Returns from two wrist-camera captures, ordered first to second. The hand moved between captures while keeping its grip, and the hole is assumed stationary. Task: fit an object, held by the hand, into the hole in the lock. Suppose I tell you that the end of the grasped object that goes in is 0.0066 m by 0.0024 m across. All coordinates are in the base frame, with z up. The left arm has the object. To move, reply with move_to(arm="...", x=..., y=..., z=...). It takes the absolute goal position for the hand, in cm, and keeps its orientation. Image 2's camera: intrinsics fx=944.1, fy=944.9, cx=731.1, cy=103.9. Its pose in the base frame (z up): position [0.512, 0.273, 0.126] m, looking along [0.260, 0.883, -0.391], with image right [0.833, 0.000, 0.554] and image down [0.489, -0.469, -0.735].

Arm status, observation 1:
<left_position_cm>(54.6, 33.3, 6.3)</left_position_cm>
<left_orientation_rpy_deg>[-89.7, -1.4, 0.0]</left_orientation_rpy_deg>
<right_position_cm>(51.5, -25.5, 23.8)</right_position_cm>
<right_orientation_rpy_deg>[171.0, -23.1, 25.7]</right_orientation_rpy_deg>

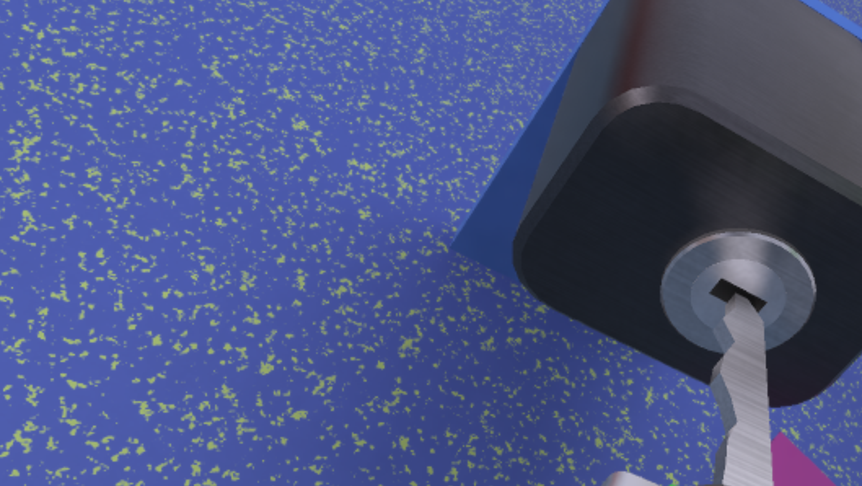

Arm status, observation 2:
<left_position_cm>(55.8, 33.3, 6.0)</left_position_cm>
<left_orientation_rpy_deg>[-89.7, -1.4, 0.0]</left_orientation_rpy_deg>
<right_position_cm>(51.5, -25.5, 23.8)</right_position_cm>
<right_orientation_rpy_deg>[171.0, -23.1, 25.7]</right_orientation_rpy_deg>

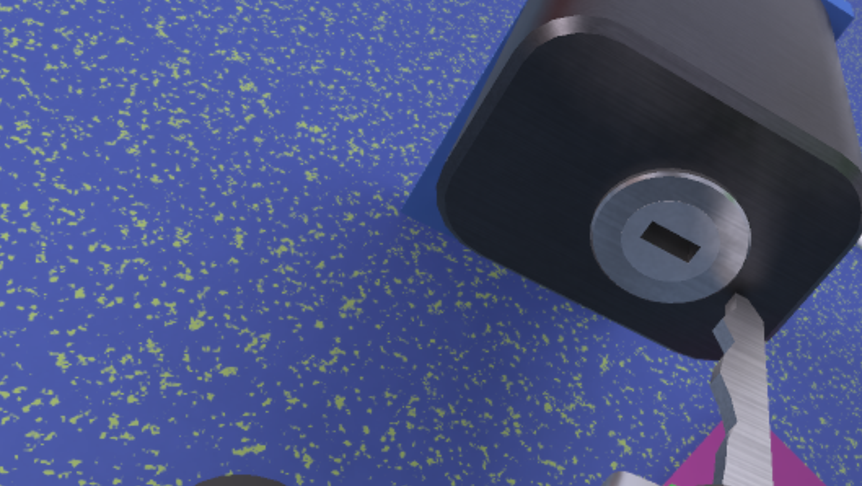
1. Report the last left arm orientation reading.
[-89.7, -1.4, 0.0]

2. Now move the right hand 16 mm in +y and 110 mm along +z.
move_to(arm="right", x=51.5, y=-23.9, z=34.8)
